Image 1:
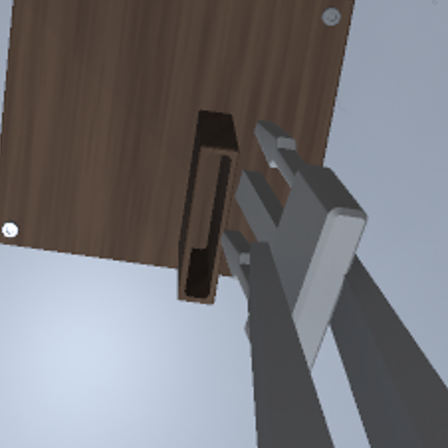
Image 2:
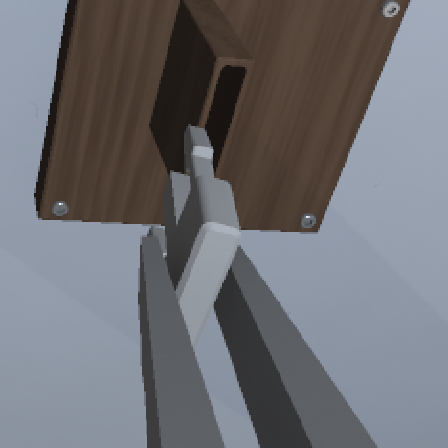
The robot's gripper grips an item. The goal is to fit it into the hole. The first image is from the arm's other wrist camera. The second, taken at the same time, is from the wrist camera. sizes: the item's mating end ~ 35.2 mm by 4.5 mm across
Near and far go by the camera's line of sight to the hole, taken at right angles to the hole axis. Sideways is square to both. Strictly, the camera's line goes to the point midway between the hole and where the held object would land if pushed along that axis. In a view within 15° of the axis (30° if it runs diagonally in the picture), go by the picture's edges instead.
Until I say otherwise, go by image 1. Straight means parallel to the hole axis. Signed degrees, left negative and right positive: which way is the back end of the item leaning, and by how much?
+10°
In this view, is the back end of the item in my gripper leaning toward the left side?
No
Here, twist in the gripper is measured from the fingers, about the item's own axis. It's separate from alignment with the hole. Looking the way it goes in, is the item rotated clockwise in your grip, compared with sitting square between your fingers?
Yes
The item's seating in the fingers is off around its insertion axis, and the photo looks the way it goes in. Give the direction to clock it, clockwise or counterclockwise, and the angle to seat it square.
counterclockwise, 15°
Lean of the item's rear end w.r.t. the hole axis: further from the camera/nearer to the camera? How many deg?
further, 9°
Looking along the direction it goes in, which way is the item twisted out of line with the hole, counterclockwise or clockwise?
It's twisted 6° clockwise out of line.
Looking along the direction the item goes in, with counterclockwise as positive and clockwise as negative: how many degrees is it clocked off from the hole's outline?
-6°
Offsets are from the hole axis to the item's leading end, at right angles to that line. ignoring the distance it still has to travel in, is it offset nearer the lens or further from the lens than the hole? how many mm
nearer the lens, 10.7 mm
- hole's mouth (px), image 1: x=207, y=227
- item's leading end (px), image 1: x=247, y=183
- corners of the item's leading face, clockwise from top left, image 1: x=258, y=119, x=276, y=122, x=237, y=244, x=219, y=241
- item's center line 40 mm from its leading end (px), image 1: x=302, y=280
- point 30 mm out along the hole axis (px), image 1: x=211, y=283
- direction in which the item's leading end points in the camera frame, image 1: [-0.13, -0.37, 0.92]
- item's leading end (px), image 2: x=175, y=185
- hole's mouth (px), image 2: x=214, y=134
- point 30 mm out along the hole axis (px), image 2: x=255, y=216
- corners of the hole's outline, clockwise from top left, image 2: x=222, y=64, x=248, y=66, x=208, y=197, x=184, y=196
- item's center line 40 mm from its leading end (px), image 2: x=186, y=286
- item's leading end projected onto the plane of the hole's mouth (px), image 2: x=172, y=178
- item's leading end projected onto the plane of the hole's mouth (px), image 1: x=246, y=179
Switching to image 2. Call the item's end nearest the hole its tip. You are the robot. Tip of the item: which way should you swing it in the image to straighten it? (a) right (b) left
b
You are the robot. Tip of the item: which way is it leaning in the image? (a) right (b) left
a
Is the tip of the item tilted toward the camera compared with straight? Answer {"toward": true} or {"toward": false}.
{"toward": false}
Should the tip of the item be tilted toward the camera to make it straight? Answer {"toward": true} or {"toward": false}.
{"toward": true}
